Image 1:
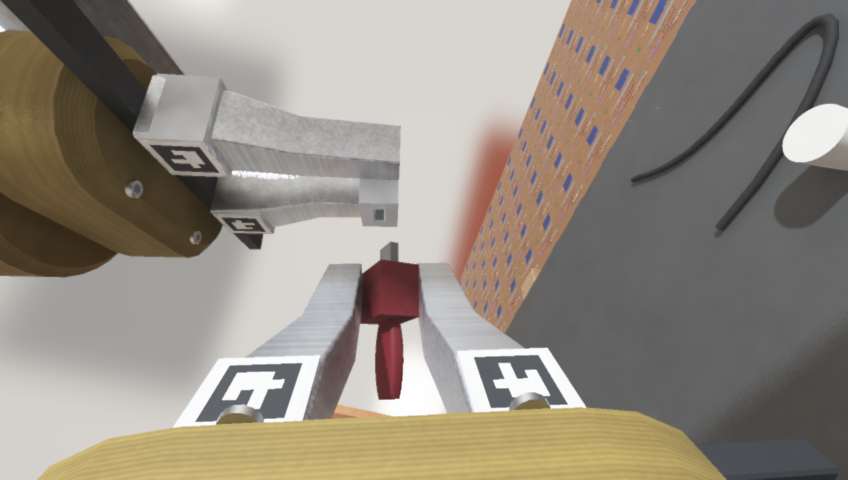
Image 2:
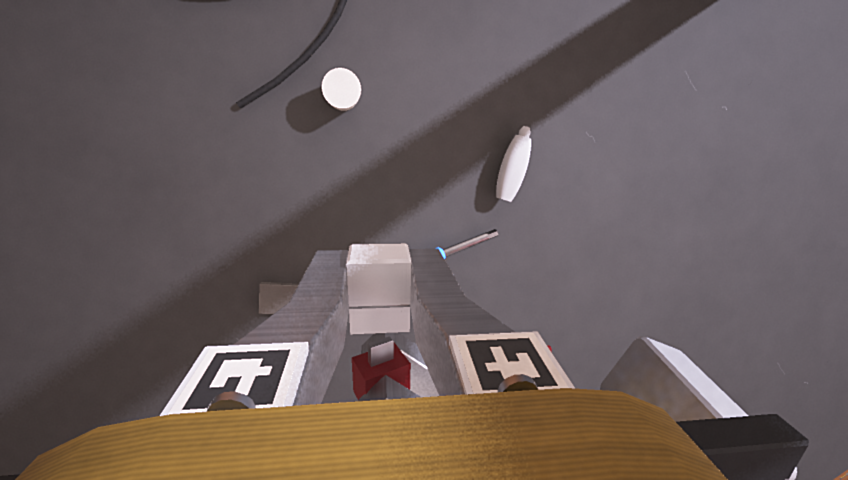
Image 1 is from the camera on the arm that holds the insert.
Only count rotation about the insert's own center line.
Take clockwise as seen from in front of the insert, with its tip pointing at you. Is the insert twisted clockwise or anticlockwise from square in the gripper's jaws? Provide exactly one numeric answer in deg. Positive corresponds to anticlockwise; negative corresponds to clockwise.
24

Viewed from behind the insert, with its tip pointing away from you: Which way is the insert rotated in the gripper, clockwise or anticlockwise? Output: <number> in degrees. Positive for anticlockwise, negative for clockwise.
-24

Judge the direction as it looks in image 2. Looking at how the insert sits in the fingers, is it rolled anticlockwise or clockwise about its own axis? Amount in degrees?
Anticlockwise, 24°
